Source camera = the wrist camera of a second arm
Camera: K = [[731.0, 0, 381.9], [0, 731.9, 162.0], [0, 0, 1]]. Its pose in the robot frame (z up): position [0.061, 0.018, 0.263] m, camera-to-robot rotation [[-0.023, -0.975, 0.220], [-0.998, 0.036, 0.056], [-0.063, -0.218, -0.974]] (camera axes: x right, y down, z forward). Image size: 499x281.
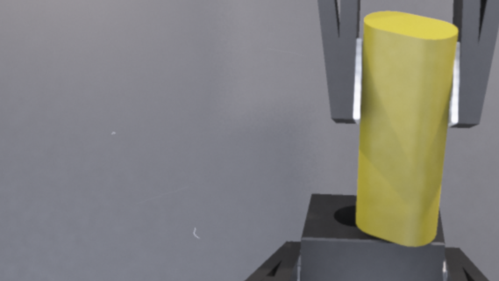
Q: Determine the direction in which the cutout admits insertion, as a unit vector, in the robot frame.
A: [-0.82, 0.09, -0.56]

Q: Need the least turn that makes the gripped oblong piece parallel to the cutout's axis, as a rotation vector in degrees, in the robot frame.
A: [0, 9, 1]

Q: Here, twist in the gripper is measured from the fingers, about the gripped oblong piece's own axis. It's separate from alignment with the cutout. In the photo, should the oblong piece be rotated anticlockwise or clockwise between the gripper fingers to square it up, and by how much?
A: It should be rotated 26° anticlockwise between the fingers.

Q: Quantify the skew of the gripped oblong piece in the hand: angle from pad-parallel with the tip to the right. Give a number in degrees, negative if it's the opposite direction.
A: -1

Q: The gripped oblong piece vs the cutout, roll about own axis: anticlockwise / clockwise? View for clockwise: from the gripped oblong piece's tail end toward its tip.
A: Clockwise

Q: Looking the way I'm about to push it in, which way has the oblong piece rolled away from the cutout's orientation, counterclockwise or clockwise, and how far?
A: Clockwise, 26°.

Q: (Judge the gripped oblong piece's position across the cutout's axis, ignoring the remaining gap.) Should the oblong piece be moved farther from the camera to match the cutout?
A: Yes

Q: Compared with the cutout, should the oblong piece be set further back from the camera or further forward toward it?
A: Further back

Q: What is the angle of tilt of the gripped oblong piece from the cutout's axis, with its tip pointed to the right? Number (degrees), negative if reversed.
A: -1

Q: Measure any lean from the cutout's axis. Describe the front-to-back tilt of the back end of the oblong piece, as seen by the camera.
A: Leaning toward the camera

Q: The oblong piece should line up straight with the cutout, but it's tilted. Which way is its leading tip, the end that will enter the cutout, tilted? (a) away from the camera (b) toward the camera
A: a
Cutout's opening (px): (374, 216)
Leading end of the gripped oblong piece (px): (395, 226)
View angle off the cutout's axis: 64 deg
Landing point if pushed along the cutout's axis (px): (395, 233)
